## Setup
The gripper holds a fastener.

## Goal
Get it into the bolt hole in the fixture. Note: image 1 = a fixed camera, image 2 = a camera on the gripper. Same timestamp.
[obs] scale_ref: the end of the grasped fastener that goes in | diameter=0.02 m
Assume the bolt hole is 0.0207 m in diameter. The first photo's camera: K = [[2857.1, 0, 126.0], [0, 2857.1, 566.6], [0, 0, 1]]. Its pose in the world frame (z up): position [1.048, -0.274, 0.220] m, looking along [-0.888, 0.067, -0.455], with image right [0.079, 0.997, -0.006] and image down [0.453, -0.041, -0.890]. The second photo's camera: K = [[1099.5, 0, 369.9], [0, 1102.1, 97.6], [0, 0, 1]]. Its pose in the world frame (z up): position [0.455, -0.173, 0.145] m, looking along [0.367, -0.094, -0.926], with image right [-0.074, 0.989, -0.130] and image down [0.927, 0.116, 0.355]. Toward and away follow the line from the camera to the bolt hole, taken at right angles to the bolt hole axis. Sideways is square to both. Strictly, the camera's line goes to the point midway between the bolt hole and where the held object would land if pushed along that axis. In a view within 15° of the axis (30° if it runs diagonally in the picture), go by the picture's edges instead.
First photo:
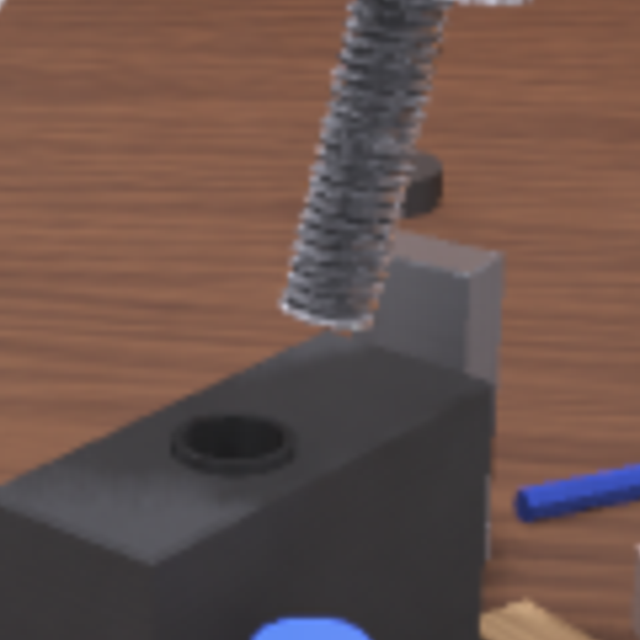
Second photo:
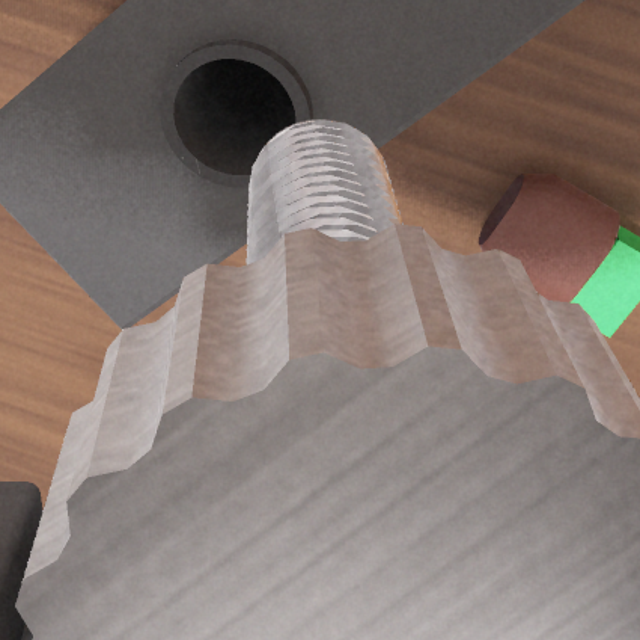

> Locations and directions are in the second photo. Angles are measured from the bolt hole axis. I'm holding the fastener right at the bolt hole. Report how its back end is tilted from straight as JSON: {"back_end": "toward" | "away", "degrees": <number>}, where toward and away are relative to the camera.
{"back_end": "toward", "degrees": 9}
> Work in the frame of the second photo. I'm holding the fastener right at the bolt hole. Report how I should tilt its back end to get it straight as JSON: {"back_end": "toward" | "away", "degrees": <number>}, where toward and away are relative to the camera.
{"back_end": "away", "degrees": 9}
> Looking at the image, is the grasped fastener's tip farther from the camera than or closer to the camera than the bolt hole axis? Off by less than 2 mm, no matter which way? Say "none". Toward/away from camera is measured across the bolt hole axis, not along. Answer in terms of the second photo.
Closer
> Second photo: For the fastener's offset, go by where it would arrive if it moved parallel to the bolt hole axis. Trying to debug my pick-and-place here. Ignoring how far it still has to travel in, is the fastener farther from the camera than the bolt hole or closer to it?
Closer
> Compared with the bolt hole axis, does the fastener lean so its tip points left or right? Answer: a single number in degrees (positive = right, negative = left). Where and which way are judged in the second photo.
-9
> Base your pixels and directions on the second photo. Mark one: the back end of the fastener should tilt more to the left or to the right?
left
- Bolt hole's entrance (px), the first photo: (234, 437)
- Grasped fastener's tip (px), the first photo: (326, 315)
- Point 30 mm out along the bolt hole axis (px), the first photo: (235, 298)
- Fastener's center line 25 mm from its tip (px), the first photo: (355, 194)
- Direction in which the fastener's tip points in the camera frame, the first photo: [-0.20, 0.91, 0.36]
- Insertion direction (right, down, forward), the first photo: [0.01, 0.89, 0.45]
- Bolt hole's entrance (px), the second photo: (234, 118)
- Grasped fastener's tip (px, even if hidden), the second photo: (319, 182)
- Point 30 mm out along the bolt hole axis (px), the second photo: (181, 198)
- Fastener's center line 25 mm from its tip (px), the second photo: (328, 259)
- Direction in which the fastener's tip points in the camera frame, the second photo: [-0.09, -0.30, 0.95]
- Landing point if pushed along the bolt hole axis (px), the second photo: (345, 117)
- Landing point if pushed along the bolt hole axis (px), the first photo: (323, 429)
